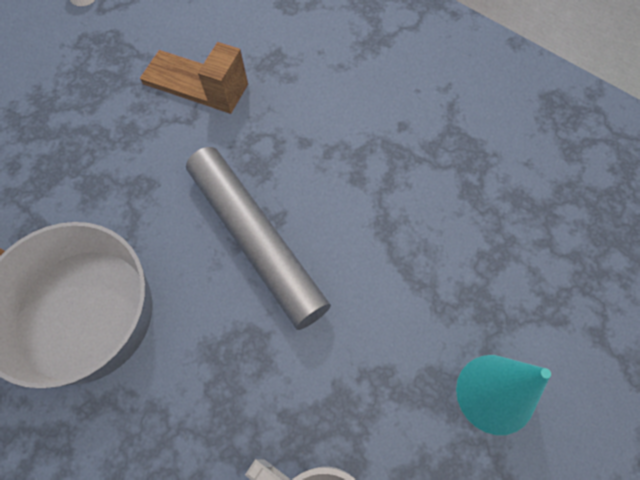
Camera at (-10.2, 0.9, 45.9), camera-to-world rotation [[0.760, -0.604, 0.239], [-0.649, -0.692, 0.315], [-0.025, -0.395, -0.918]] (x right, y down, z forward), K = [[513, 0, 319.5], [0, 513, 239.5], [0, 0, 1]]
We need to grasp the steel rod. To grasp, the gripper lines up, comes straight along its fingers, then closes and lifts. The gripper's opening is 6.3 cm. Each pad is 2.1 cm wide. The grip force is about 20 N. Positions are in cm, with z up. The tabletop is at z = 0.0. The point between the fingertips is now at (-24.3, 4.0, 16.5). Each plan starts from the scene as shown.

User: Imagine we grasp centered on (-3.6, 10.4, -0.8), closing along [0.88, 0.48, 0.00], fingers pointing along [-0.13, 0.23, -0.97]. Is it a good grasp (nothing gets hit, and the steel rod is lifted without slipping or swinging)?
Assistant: No.

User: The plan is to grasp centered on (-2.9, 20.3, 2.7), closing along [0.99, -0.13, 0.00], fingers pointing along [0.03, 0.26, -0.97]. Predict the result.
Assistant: It slips out of the fingers as they lift.
